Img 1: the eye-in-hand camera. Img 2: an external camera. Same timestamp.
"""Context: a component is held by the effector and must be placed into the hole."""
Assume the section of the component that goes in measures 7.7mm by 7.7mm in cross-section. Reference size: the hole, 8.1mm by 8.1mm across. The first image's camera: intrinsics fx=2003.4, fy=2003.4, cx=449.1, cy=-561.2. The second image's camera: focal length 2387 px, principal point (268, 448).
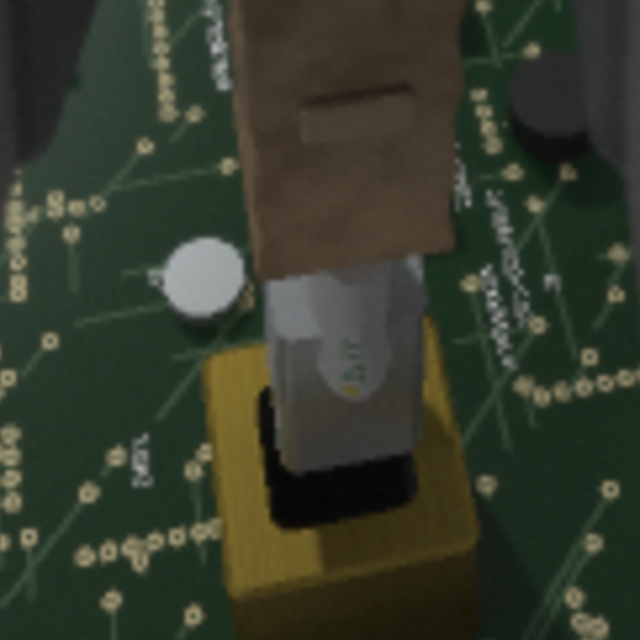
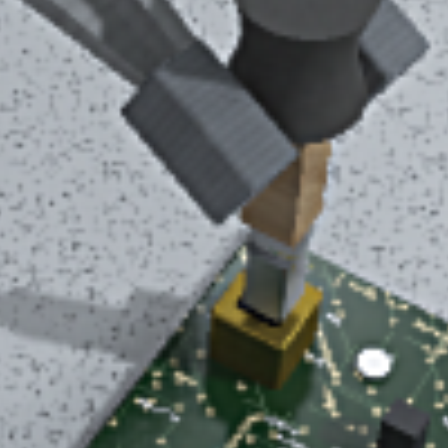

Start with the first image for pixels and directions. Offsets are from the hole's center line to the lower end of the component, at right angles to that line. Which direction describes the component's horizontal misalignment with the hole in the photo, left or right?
Right

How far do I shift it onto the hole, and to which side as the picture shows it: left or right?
0.6 mm to the left

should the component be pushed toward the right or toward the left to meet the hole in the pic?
toward the left

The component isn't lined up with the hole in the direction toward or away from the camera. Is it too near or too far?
Too far

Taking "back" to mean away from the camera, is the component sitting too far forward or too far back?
too far back

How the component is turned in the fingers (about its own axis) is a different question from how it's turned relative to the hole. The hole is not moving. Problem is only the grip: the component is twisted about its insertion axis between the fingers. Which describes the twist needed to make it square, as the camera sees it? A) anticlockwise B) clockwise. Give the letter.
B

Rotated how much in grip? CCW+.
+11°

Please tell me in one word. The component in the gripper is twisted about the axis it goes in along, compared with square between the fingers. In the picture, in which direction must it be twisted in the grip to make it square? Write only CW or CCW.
CW

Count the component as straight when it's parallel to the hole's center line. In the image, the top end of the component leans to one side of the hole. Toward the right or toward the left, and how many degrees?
Toward the right, 2°
